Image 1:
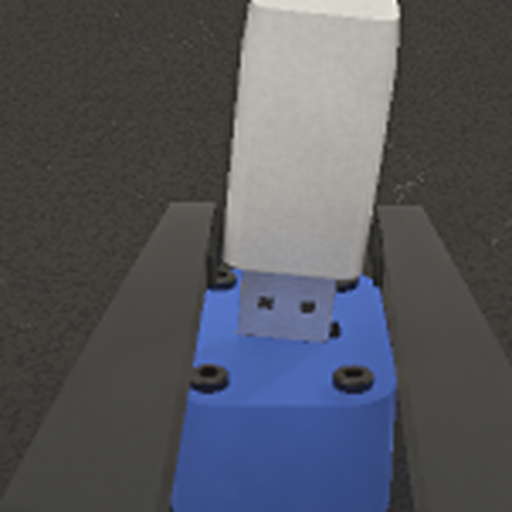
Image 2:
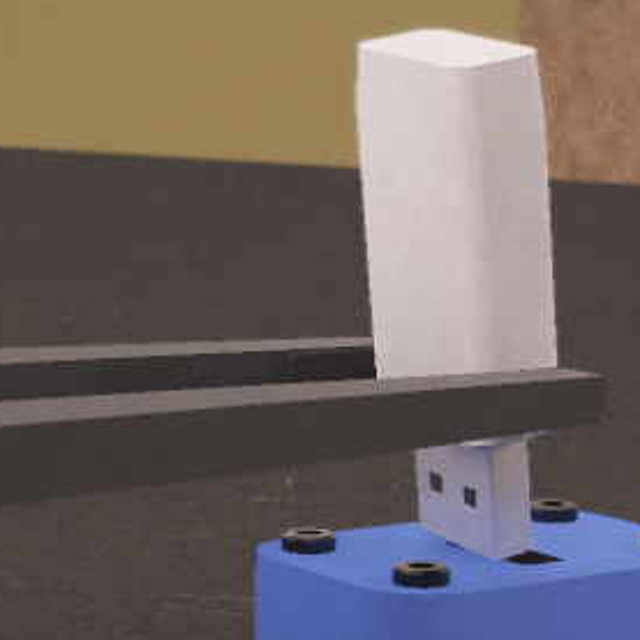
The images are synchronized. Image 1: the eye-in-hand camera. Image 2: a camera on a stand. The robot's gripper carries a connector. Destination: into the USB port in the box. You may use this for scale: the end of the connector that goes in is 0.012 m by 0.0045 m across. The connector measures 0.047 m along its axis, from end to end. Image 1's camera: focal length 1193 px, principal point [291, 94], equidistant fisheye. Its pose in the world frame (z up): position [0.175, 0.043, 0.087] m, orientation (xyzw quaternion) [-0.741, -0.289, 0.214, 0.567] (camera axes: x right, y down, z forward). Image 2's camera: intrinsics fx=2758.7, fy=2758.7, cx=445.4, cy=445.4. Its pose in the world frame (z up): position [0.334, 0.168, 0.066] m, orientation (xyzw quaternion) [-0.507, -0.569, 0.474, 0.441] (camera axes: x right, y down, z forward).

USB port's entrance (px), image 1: [293, 329]
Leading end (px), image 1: [282, 329]
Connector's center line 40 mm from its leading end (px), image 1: [318, 53]
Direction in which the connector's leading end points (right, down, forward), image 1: [-0.11, 0.90, 0.43]
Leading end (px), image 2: [475, 540]
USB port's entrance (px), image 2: [504, 551]
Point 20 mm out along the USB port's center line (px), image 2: [509, 340]
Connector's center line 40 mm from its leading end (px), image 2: [450, 122]
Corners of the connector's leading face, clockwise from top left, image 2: [419, 529], [457, 517], [534, 550], [495, 564]
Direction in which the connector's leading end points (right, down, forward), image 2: [0.06, 0.94, 0.34]
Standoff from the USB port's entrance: 1.1 mm
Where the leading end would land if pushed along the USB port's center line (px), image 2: [475, 551]
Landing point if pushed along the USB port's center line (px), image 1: [282, 336]
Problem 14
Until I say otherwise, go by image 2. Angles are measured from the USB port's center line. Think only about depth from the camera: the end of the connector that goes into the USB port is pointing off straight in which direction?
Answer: Away from the camera
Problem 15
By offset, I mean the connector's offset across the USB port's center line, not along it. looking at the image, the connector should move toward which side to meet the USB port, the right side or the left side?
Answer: the right side
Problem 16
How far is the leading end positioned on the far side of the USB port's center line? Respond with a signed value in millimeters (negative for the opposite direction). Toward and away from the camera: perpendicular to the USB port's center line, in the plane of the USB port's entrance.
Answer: -0.2
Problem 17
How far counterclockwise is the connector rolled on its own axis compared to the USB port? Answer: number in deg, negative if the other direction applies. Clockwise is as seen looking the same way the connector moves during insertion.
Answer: -1.1
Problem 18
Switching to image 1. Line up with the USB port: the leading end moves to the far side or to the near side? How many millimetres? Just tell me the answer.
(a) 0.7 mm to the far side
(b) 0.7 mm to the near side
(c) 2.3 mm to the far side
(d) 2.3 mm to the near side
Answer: c
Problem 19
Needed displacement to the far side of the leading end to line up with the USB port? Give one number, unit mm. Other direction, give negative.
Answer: 2.3
